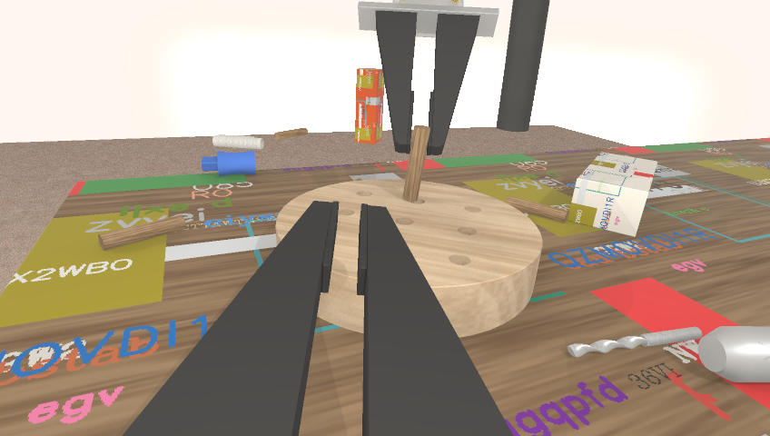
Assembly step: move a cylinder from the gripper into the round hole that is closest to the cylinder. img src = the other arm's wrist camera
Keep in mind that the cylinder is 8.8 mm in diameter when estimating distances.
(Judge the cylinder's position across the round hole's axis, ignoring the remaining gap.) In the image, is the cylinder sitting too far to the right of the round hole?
No
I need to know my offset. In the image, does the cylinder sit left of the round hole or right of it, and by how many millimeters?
Left of it, 4.1 mm
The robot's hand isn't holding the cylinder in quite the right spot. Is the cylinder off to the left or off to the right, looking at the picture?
It's off to the left.
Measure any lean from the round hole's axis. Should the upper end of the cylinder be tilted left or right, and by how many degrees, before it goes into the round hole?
Left, 5 degrees
